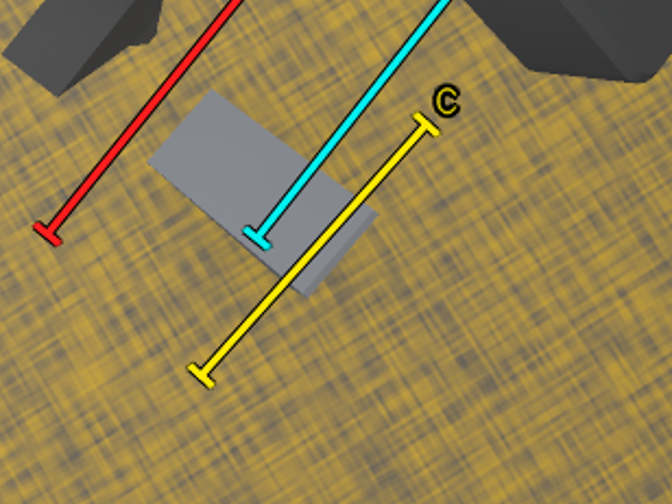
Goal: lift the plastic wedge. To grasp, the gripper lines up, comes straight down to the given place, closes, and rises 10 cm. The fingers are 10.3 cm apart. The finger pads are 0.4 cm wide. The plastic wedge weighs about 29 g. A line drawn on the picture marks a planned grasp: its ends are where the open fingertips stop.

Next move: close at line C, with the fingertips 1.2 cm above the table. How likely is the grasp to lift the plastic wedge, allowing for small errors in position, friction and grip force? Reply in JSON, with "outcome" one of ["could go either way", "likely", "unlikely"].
{"outcome": "likely"}
